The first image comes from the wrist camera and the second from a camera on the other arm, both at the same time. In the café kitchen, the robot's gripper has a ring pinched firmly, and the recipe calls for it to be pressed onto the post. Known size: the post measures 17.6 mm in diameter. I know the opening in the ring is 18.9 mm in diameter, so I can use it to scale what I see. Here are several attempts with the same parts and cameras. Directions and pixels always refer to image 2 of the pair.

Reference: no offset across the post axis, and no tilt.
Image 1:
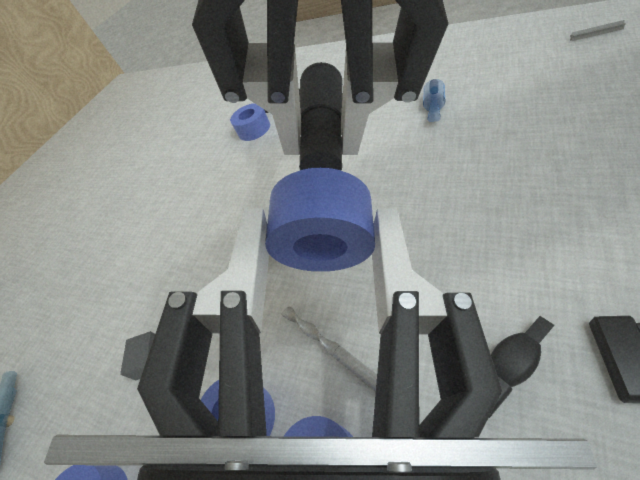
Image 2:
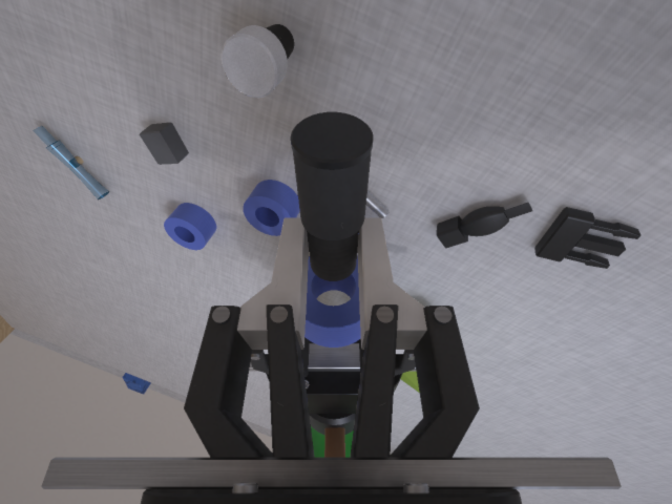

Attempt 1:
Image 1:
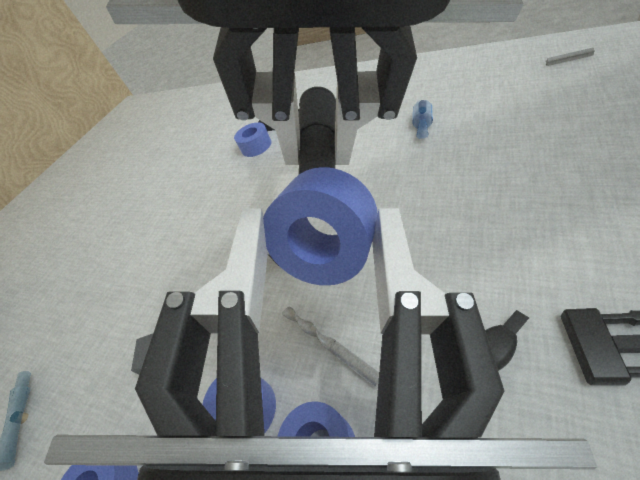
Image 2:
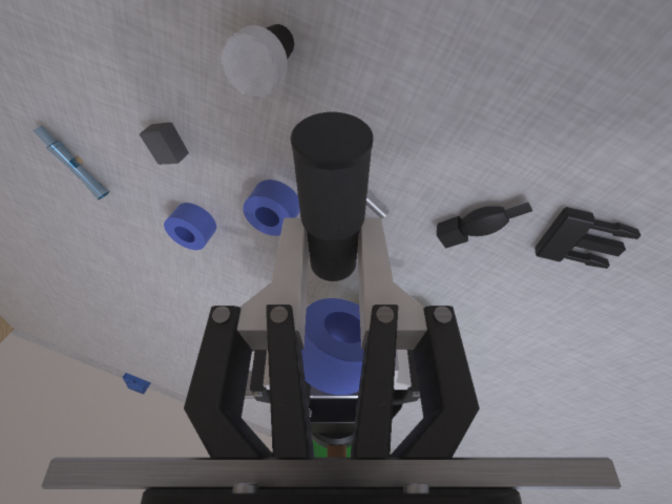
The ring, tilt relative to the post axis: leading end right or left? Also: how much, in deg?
right, 16 degrees
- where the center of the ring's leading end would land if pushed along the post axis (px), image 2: [347, 288]
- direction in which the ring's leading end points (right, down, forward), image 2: [0.28, -0.83, -0.47]

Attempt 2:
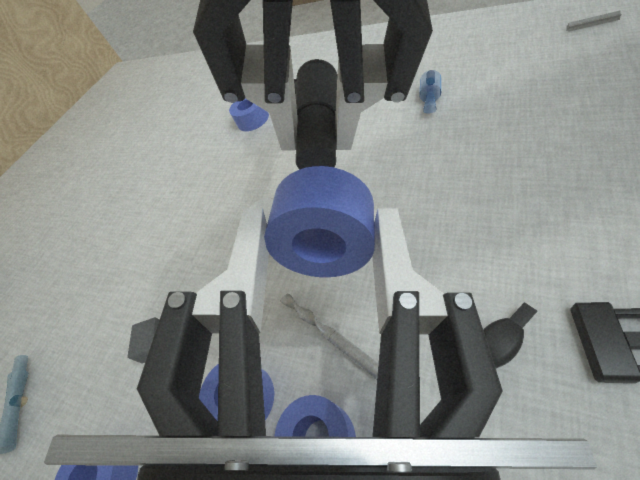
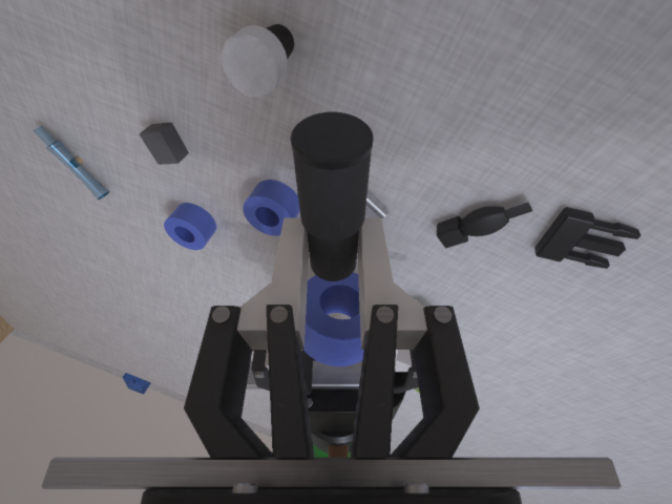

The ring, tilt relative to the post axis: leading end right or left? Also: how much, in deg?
right, 5 degrees
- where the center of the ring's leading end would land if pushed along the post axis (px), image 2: [342, 269]
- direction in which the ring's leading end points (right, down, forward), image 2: [0.08, -0.74, -0.66]

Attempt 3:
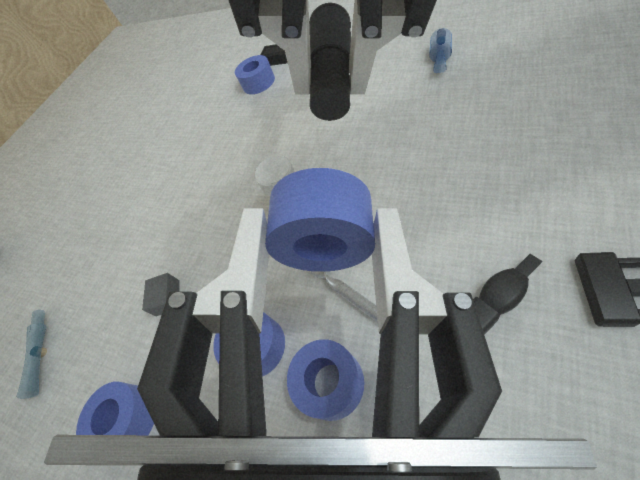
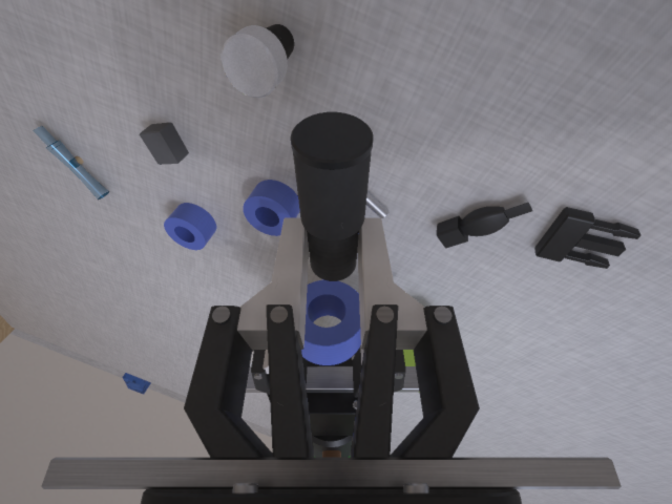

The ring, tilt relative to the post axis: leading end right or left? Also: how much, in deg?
0 degrees
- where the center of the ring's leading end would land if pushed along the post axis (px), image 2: [324, 254]
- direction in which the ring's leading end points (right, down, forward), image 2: [-0.01, -0.68, -0.73]

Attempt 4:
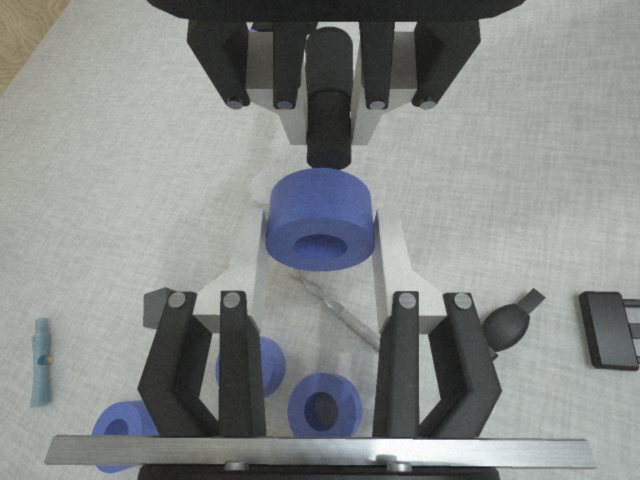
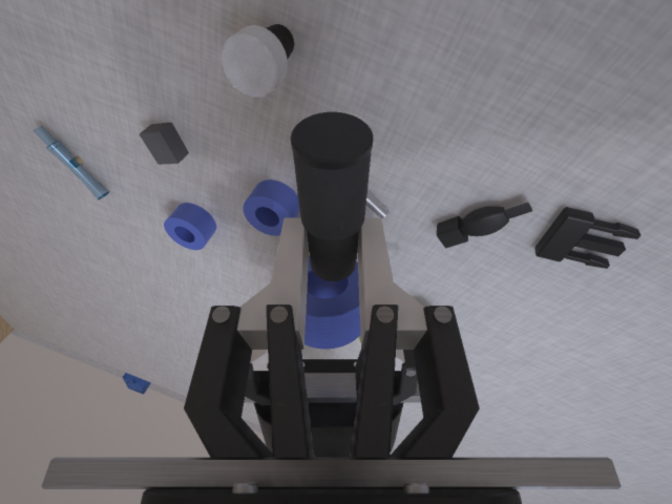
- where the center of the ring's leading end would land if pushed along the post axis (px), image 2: [324, 258]
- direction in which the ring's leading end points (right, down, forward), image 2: [0.00, -0.78, -0.62]

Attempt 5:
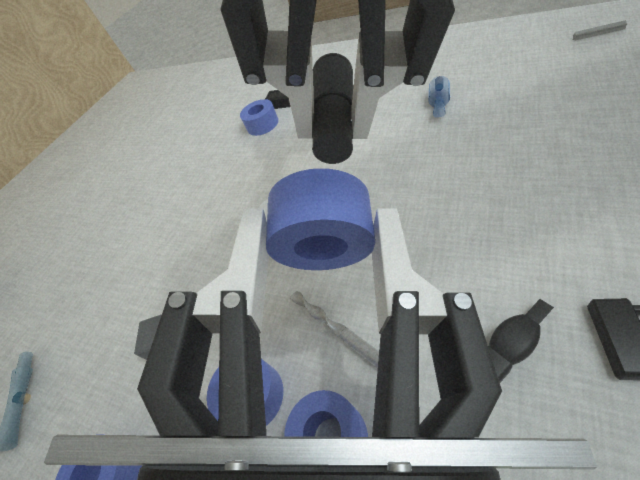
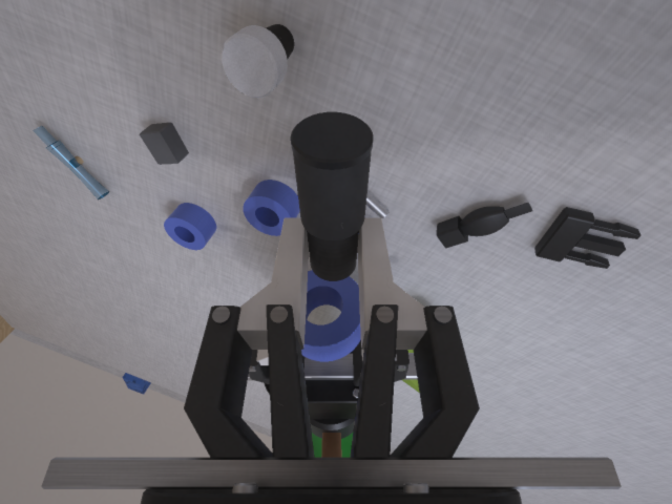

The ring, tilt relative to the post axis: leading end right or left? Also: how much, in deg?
left, 4 degrees
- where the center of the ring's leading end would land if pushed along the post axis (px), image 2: [319, 267]
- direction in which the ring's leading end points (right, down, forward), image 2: [-0.06, -0.57, -0.82]
